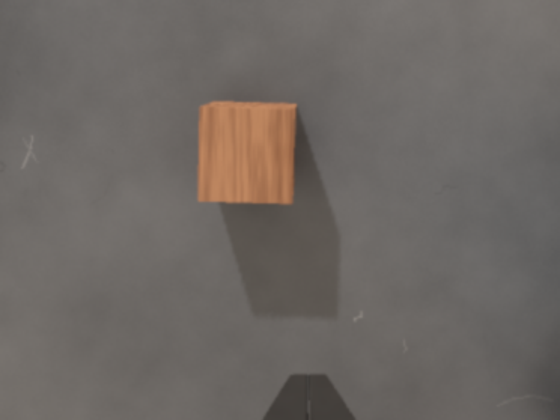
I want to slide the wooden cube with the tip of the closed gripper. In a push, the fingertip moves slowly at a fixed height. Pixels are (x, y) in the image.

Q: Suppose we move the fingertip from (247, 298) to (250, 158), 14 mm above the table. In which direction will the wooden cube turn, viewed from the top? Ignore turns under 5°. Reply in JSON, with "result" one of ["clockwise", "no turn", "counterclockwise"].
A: {"result": "no turn"}
